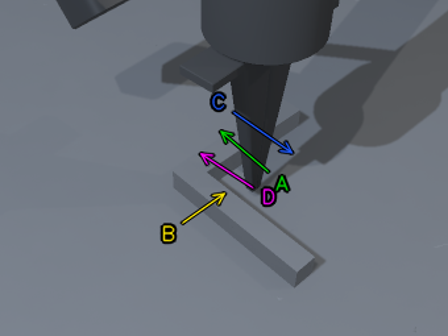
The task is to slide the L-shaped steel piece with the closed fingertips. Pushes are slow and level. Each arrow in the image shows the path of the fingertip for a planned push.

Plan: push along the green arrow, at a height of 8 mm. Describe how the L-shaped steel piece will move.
It slides, and turns counterclockwise by about 10° (seen from above).
